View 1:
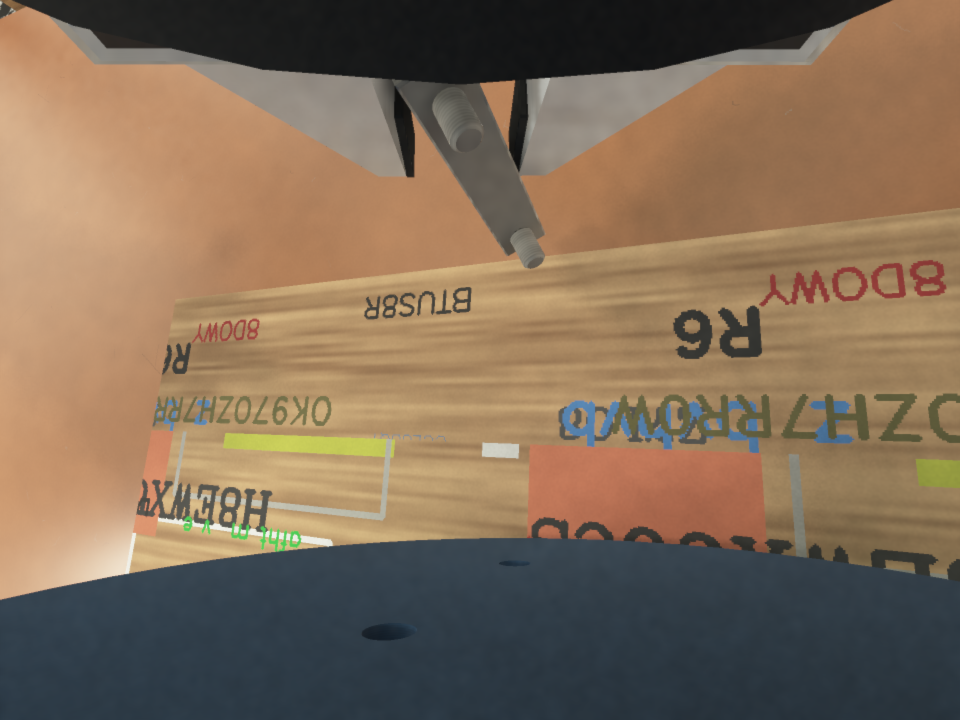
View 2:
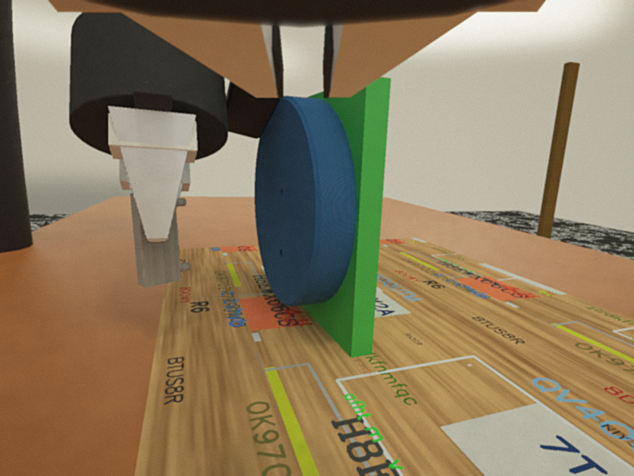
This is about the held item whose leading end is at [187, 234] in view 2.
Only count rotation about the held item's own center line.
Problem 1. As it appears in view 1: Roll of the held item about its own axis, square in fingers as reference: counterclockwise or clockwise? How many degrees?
22.1° counterclockwise

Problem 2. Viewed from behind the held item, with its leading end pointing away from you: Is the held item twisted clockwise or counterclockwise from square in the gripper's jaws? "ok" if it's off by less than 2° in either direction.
clockwise

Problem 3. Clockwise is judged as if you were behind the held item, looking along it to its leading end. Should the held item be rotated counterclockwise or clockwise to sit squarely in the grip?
counterclockwise
